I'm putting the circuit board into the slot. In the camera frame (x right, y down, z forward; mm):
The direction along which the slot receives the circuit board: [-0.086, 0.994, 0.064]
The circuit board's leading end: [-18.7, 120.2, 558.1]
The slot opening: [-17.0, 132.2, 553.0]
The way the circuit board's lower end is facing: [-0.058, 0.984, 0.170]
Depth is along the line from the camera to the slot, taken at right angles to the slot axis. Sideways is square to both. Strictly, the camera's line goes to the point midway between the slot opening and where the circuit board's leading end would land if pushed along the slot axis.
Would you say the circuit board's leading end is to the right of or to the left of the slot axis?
Left
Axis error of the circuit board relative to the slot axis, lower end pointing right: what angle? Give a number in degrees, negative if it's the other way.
1.6
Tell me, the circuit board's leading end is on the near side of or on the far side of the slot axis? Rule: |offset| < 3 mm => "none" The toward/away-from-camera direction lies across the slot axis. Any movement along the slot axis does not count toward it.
Far side
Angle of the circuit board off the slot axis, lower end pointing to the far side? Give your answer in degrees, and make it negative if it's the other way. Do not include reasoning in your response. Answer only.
6.1
